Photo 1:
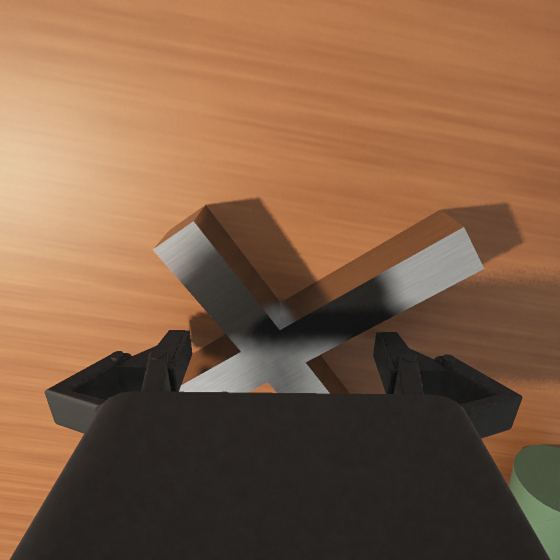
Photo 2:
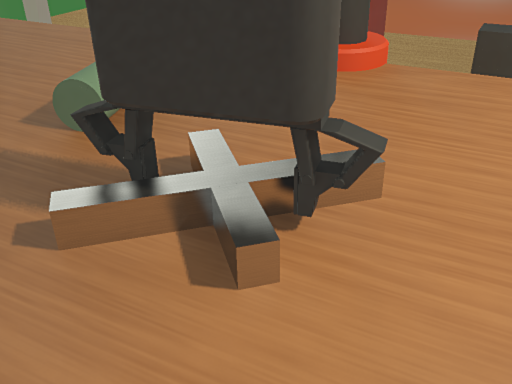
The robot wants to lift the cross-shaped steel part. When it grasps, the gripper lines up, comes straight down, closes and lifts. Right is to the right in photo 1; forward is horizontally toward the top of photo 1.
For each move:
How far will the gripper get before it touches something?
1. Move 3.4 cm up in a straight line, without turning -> All the way
